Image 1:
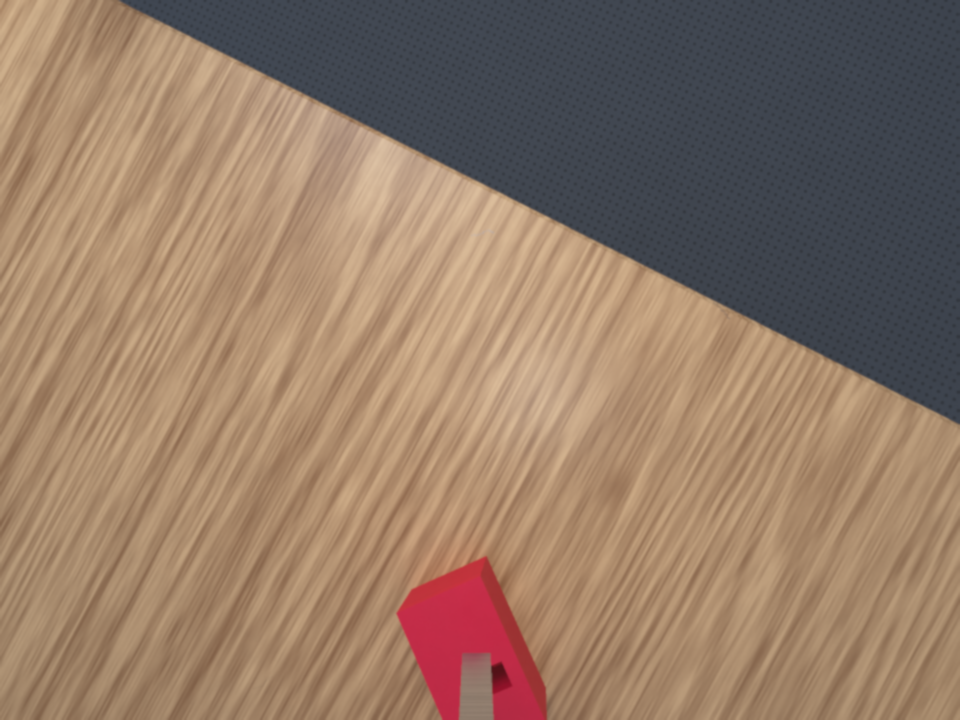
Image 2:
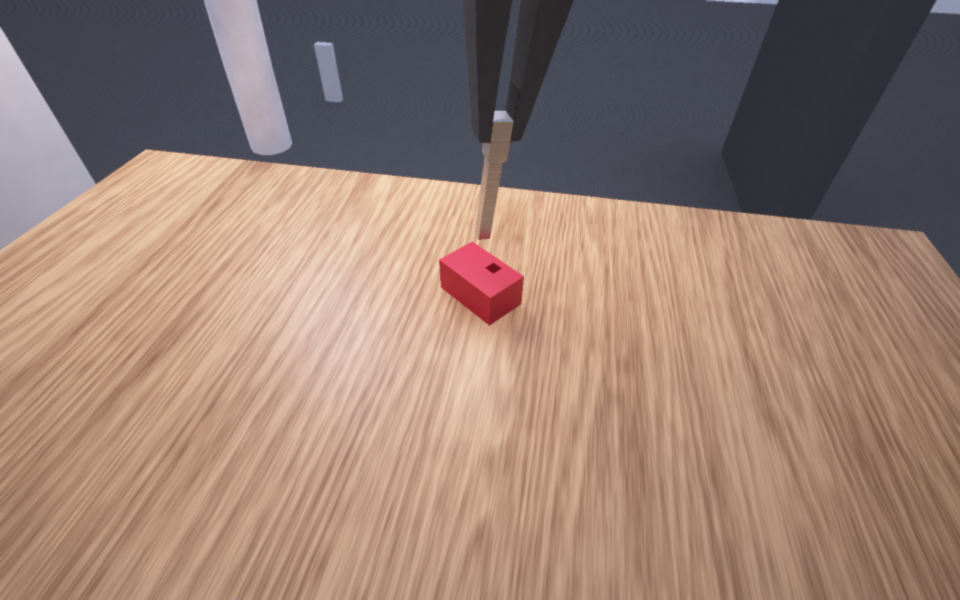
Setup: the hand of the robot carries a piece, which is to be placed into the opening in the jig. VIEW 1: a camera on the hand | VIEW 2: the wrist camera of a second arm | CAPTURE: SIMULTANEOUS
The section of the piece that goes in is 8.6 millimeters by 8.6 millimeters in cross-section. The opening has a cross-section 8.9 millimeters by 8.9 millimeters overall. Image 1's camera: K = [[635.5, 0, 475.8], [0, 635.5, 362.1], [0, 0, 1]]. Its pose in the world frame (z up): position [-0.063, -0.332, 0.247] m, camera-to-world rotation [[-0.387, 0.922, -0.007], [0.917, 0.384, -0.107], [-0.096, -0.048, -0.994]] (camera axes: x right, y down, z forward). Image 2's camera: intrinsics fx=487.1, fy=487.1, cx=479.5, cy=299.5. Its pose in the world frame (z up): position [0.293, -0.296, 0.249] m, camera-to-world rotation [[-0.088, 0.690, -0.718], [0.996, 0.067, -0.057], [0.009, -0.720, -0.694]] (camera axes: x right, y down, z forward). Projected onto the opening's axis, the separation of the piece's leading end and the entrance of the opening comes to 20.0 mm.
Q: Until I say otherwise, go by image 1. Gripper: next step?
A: Tilt the piece's tail end 6° left, pivoting on its tip. Twist it 25° counterclockwise, as seen from its tail end. Move the piece 7 mm right and 11 mm away from the camera. Then guide it straight in.
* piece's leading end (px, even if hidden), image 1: (476, 666)
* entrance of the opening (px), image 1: (495, 678)
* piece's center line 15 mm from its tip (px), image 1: (476, 691)
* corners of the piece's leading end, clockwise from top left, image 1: (464, 654), (488, 654), (488, 678), (464, 678)
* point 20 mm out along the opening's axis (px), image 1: (490, 707)
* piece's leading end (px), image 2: (482, 236)
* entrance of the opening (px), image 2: (493, 268)
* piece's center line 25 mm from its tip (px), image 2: (486, 205)
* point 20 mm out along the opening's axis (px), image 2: (494, 245)
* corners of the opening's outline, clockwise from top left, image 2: (484, 267), (493, 262), (502, 268), (493, 273)
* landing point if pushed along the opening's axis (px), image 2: (482, 258)
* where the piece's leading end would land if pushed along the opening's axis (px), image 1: (481, 641)
